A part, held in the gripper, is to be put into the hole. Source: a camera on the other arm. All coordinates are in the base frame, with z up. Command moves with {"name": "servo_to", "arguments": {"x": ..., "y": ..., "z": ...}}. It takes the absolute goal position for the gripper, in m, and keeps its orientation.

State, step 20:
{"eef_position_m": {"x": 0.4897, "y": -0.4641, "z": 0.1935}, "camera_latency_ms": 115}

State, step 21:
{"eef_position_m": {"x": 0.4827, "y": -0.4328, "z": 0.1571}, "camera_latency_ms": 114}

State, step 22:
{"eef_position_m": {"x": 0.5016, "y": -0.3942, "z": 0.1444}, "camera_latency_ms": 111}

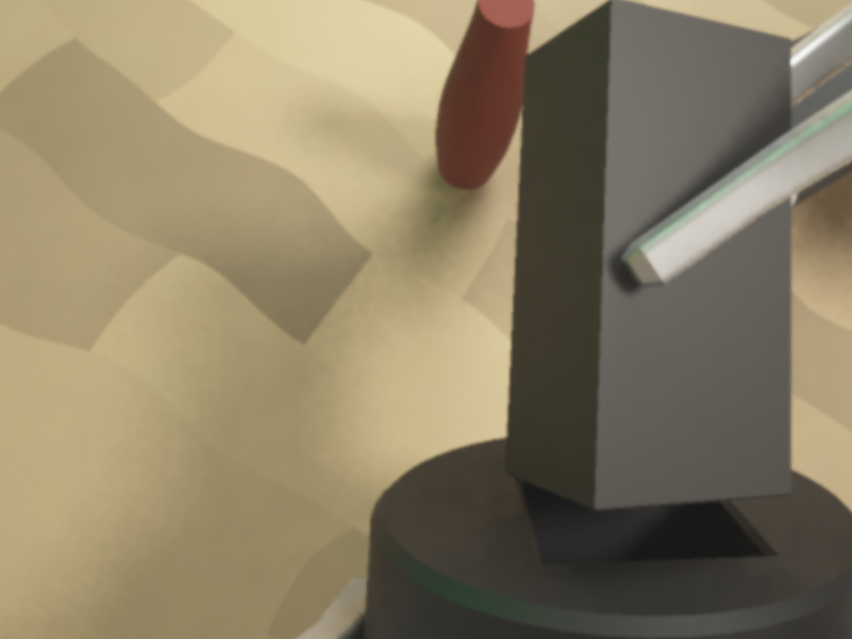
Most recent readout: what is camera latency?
111 ms

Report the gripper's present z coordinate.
0.1444 m

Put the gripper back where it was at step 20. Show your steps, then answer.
Now at {"x": 0.5016, "y": -0.3942, "z": 0.1444}
Move by {"x": -0.0119, "y": -0.0699, "z": 0.0491}
x: 0.5016 - 0.0119 = 0.4897
y: -0.3942 - 0.0699 = -0.4641
z: 0.1444 + 0.0491 = 0.1935
Final answer: {"name": "servo_to", "arguments": {"x": 0.4897, "y": -0.4641, "z": 0.1935}}

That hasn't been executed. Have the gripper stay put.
{"name": "servo_to", "arguments": {"x": 0.5016, "y": -0.3942, "z": 0.1444}}
